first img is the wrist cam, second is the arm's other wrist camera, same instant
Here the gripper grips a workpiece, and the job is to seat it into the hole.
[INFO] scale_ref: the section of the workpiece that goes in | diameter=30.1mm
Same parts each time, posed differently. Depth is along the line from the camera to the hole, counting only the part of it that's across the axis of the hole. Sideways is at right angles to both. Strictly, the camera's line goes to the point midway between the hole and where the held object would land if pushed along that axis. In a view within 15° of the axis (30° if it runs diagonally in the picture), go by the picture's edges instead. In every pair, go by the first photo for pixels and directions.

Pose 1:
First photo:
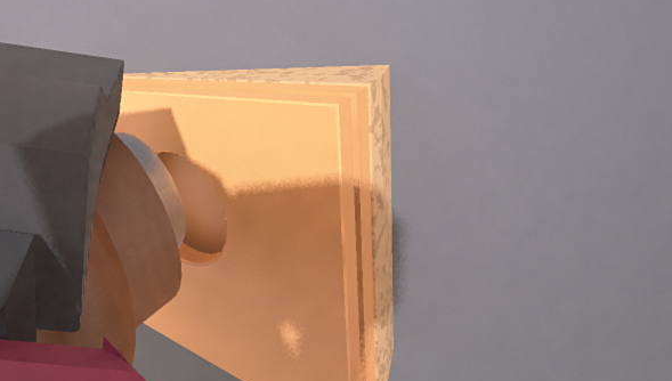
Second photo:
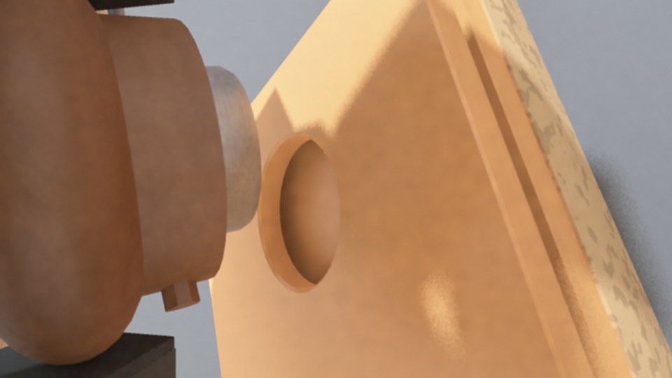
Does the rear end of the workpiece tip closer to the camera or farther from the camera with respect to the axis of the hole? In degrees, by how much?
farther, 9.5°

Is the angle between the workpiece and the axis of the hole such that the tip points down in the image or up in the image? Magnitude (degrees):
up, 1.0°

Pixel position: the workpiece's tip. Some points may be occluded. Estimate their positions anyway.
(143, 190)

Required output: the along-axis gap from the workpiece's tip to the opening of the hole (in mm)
13 mm

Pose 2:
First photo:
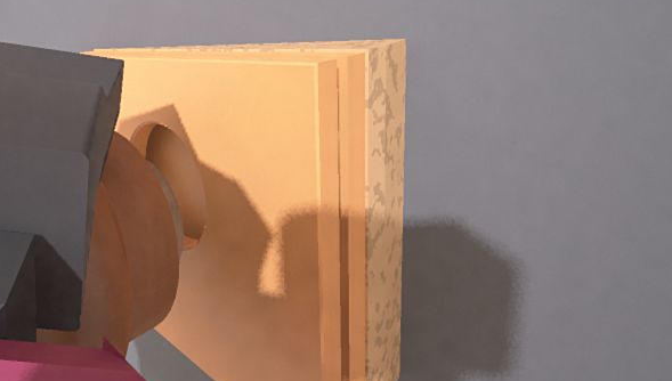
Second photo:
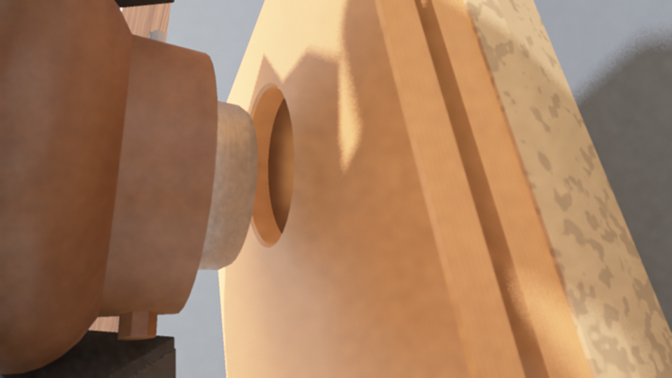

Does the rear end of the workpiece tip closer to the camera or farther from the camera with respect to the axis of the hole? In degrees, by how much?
closer, 6.1°

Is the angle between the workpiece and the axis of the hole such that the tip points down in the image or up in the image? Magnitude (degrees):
down, 2.2°

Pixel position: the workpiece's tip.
(141, 216)

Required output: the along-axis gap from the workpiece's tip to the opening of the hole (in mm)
7 mm

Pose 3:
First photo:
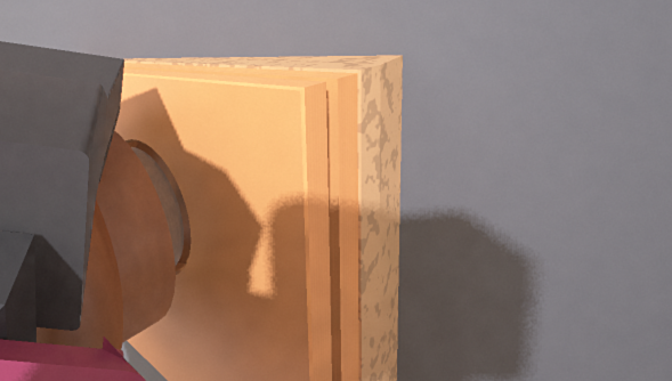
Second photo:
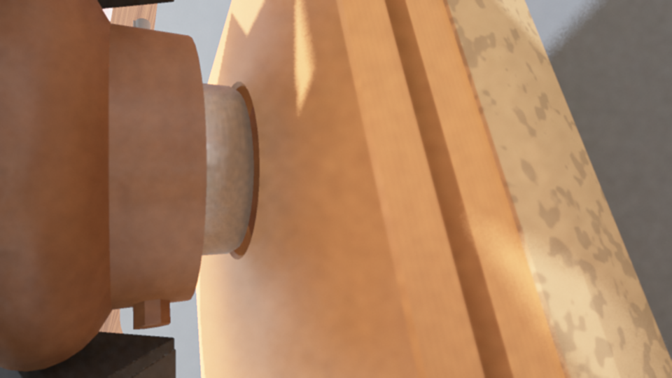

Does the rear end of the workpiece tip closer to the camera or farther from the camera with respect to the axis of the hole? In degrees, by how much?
0.0°

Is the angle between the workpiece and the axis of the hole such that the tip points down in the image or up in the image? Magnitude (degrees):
up, 0.2°

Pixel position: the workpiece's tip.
(144, 208)

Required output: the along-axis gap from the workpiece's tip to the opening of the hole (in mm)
0 mm

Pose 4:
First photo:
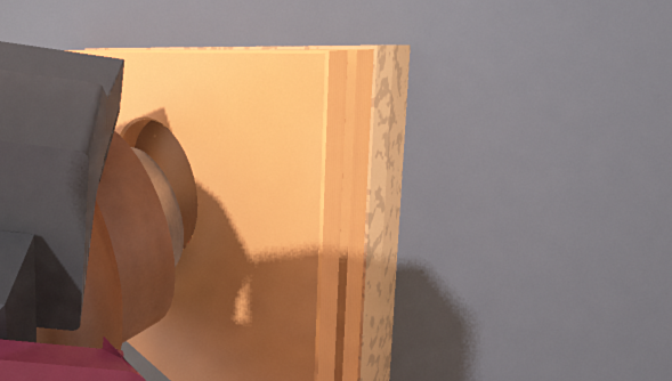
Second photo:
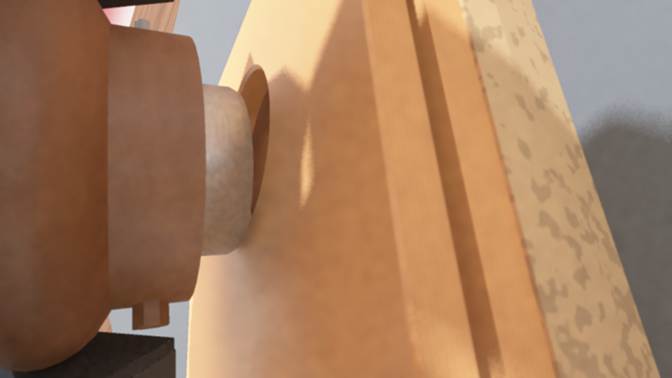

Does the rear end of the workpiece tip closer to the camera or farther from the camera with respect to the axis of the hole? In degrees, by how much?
farther, 4.1°

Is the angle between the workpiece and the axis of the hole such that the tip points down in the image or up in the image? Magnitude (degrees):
up, 4.0°

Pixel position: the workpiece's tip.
(144, 208)

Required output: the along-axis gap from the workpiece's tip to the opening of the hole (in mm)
2 mm

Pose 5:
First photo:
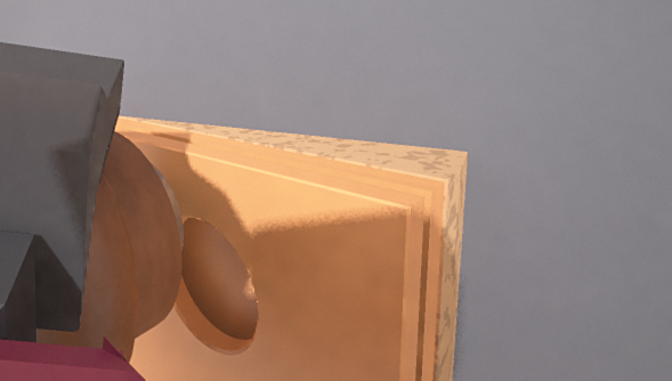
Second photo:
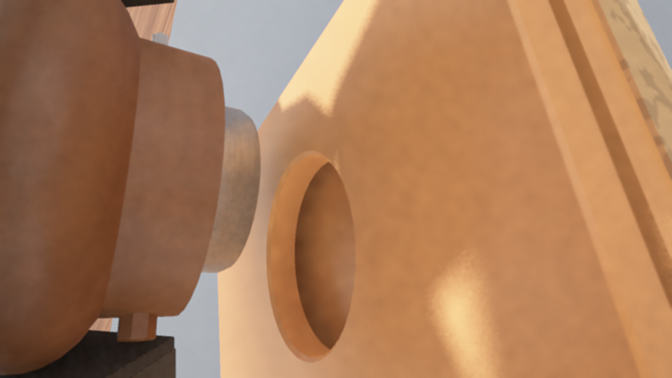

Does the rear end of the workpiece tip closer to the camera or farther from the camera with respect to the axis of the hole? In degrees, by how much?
closer, 4.4°

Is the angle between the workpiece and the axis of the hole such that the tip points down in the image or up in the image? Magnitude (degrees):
down, 0.4°

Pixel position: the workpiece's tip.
(140, 216)

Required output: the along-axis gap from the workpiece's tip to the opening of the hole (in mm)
7 mm

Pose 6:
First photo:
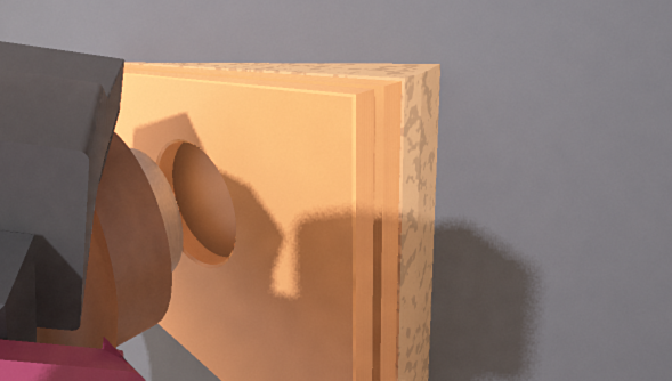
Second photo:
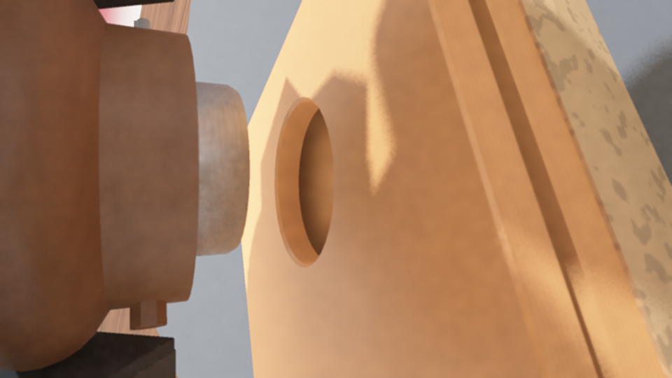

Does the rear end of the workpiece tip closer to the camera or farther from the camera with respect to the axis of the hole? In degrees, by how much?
0.0°

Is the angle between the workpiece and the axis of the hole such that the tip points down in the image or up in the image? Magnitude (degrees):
0.0°

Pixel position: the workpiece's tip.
(145, 210)

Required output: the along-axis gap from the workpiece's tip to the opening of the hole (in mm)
13 mm
